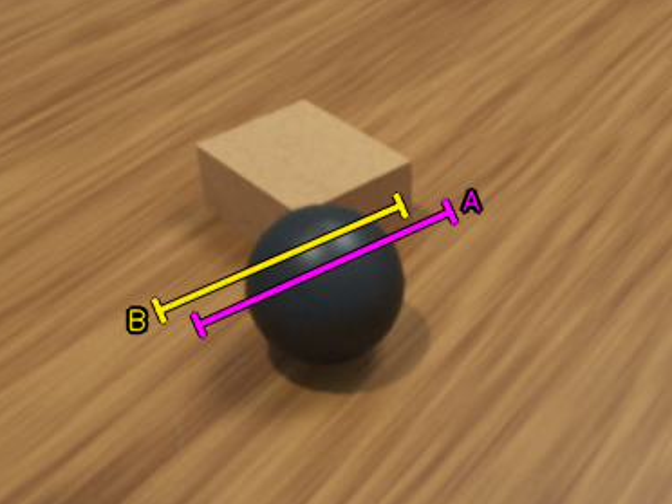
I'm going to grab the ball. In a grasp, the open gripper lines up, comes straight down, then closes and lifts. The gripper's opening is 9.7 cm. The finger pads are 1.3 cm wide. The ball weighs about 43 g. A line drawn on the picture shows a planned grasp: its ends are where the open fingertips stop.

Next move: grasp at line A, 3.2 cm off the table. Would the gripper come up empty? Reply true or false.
false
